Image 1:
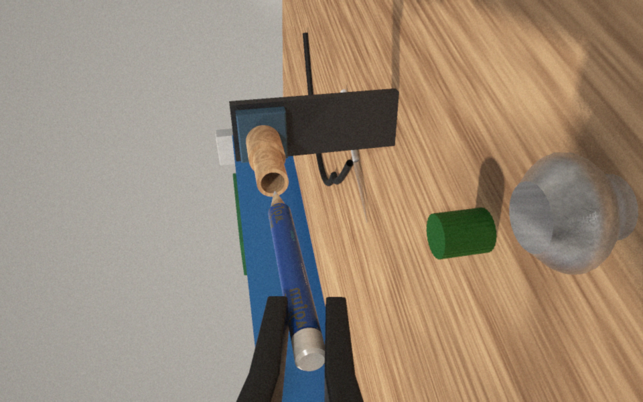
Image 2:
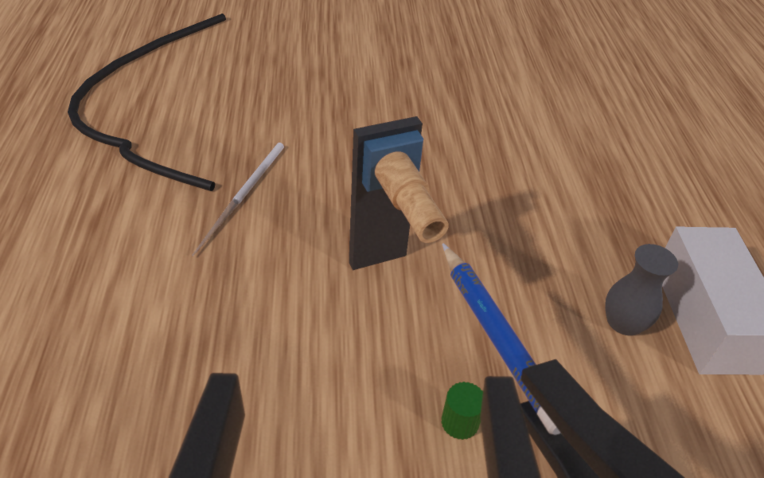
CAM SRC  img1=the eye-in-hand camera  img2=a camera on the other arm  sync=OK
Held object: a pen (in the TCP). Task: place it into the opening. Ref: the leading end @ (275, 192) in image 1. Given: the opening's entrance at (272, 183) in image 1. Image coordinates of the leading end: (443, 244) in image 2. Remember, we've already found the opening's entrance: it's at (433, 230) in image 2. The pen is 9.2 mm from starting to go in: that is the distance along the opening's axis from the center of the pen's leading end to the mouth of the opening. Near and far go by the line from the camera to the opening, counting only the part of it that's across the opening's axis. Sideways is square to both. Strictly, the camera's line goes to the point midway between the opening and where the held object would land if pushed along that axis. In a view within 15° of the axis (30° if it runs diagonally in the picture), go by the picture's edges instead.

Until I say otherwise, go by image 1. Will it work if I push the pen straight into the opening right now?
Yes. It's lined up and straight, so push it straight in.
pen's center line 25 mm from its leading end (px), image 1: (281, 222)
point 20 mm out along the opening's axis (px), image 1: (277, 204)
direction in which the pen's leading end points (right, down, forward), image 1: [-0.19, -0.53, 0.83]
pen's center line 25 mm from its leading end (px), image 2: (468, 283)
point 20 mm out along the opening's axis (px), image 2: (453, 260)
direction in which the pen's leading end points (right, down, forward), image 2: [-0.38, -0.67, 0.64]
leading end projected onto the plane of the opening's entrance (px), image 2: (434, 230)
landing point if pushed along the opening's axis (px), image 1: (272, 182)
